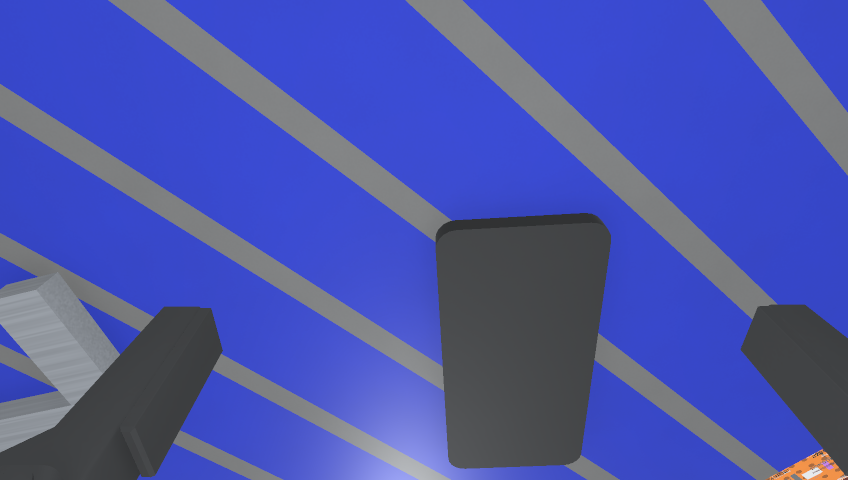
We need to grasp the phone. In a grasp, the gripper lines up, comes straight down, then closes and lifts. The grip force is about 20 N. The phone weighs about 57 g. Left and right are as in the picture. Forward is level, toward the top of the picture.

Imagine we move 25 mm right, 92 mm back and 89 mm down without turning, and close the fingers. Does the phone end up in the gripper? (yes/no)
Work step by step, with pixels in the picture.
Open fingertips: (395, 363) and (618, 362)
Their height above the table: 5 mm
Way in: clear.
The fingers overlap it by 4 mm from their tips.
Width at the pads: 65 mm
Once gripped, the pads press on it head-on.
Weight: about 57 g
Center of mass: (516, 359), 2 mm horizontally from the middle of where it's gripped
The pads can hold that.
Answer: yes

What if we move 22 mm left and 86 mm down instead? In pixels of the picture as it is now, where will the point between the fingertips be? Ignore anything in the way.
(393, 166)

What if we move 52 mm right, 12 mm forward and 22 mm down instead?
(718, 216)

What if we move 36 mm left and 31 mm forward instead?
(263, 170)
